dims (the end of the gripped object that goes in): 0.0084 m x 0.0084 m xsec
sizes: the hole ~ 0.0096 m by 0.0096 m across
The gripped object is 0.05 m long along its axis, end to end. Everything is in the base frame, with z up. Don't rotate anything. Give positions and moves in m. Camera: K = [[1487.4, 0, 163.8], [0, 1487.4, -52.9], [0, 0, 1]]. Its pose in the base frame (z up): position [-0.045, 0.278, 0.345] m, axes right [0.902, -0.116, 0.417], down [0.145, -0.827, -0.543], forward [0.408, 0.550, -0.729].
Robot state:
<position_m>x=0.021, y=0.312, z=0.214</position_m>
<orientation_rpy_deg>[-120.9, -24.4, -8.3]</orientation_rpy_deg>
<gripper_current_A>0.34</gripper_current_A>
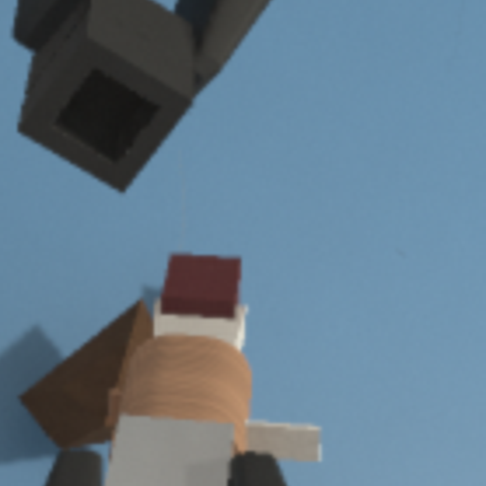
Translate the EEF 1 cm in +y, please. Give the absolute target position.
x=0.021, y=0.322, z=0.214
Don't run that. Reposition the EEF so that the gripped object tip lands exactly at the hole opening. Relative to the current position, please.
x=-0.012, y=0.020, z=0.003
